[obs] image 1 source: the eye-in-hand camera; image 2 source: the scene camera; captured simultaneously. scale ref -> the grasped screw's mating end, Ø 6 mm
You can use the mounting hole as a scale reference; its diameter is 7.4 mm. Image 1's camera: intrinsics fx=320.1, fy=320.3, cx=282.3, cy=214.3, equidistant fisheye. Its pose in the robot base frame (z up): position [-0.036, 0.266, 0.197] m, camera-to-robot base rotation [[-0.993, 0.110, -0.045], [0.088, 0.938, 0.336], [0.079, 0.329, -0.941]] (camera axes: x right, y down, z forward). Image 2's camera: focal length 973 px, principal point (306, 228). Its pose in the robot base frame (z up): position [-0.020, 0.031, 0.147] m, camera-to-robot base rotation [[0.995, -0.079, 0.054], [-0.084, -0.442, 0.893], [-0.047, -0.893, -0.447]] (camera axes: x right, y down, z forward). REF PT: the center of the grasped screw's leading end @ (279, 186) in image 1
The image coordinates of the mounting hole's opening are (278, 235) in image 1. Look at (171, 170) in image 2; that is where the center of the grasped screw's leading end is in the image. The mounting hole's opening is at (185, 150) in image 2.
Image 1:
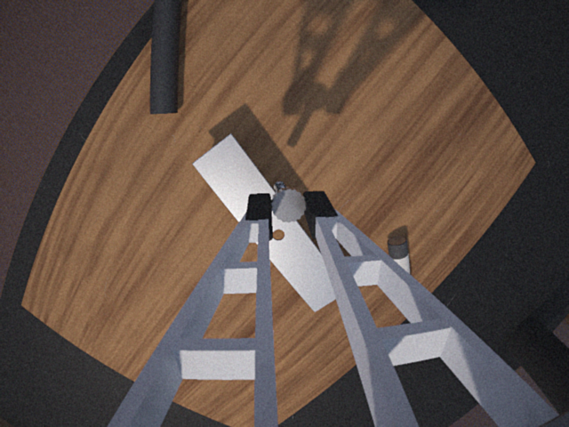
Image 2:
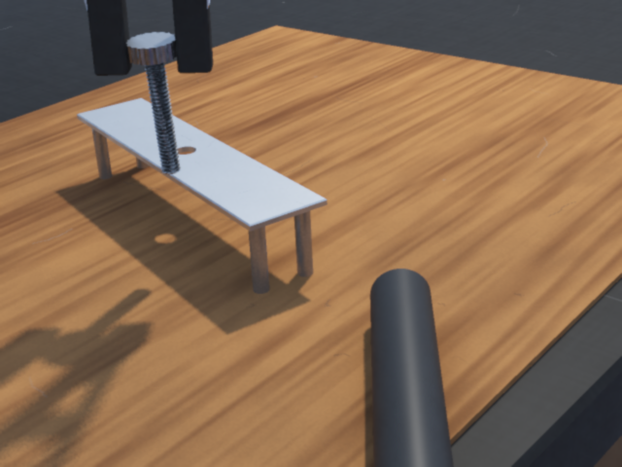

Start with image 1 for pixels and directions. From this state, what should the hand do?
Tilt the grasped screw's back end 2.6° away from the viewer, pivoting on its leading end. Shift the grasped screw 6.1 mm to the left and 29.8 mm away from the viewer. Then slide it straight in.

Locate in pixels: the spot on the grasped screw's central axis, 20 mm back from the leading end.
(283, 194)

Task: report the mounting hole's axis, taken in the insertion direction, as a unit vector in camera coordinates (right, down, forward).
[-0.08, -0.33, 0.94]

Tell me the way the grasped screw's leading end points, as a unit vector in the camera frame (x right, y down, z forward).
[-0.10, -0.28, 0.95]

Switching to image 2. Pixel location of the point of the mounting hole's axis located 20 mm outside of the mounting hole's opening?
(179, 93)

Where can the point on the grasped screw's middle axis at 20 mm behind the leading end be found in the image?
(161, 109)

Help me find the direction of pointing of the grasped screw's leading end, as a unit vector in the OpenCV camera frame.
[0.07, 0.87, 0.49]

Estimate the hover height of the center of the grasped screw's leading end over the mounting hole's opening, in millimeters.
5.8

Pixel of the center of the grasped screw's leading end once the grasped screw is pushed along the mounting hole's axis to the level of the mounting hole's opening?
(173, 187)

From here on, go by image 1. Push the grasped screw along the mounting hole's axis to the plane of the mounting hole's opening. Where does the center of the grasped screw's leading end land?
(278, 183)

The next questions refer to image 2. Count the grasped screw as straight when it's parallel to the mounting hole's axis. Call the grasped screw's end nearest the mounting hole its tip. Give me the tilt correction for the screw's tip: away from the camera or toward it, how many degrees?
Toward the camera, 2.7°

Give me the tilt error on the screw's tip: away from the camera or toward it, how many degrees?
Away from the camera, 2.7°

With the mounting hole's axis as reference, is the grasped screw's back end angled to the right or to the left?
Left

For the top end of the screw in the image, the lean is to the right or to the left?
left
